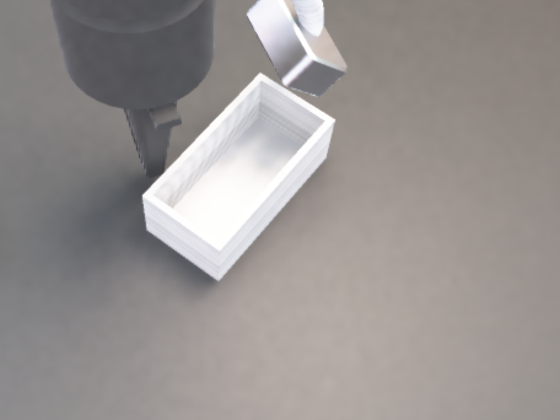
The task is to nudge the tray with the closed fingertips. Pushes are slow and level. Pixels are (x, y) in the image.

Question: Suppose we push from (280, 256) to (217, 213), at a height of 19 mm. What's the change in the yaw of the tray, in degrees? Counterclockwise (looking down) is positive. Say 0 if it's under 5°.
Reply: -27
